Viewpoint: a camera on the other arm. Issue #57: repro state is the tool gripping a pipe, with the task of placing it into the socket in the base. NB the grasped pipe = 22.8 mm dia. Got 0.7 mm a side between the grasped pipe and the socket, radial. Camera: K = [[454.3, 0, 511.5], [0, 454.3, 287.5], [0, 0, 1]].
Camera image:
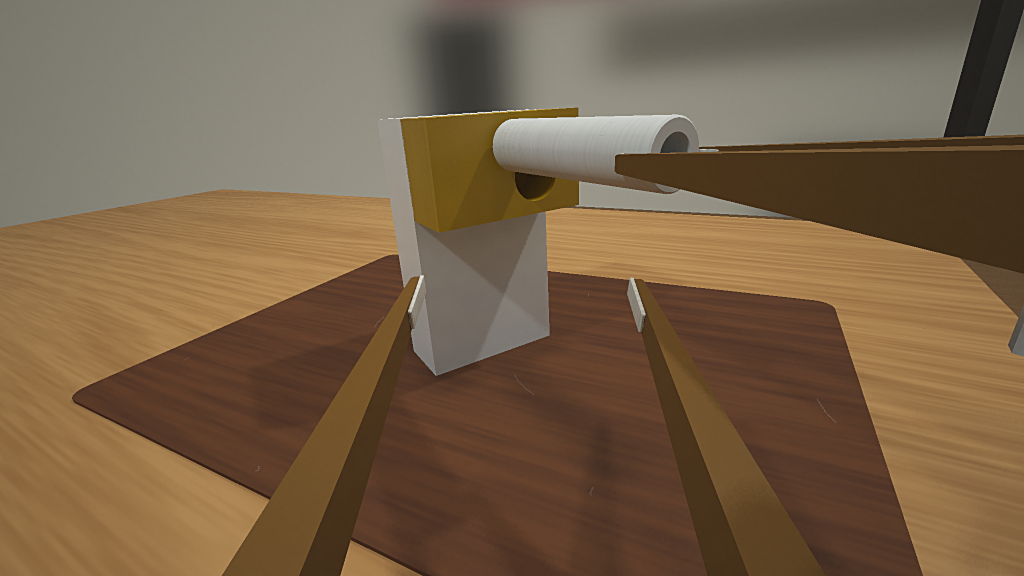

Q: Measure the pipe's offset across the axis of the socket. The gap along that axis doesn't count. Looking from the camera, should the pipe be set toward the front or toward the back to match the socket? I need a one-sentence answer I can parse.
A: It should be set toward the back.

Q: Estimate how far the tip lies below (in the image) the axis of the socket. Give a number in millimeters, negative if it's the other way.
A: -12.6

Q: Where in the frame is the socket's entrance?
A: (535,175)

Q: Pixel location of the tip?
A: (514,145)

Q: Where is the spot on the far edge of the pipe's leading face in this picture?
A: (534,148)

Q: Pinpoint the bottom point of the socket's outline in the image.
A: (532,200)

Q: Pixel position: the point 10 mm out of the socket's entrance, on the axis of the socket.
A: (547,177)

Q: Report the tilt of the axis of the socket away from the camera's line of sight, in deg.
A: 35°

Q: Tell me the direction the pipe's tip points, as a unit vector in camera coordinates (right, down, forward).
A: [-0.52, -0.28, 0.80]

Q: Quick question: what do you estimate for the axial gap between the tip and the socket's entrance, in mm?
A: 2.8 mm

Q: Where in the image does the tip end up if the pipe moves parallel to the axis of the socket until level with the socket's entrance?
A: (511,145)

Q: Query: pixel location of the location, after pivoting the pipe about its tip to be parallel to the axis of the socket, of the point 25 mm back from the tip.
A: (546,147)

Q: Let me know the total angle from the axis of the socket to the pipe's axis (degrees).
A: 0°
